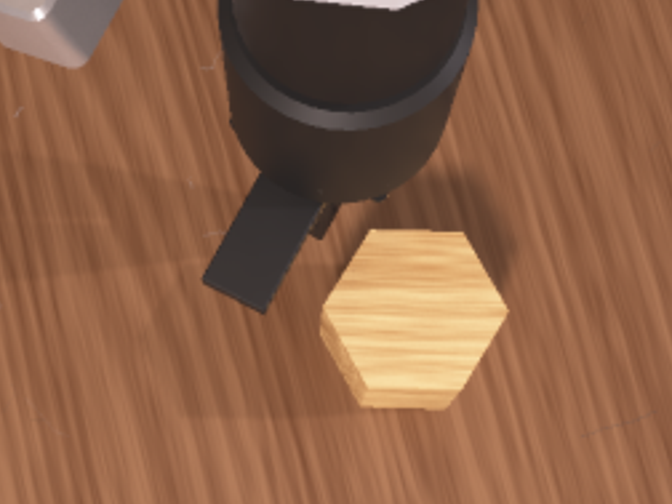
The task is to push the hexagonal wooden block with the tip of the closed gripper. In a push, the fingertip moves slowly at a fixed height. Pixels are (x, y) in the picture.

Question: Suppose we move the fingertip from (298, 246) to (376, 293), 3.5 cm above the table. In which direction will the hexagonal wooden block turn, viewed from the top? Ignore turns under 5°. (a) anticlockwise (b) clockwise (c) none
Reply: c
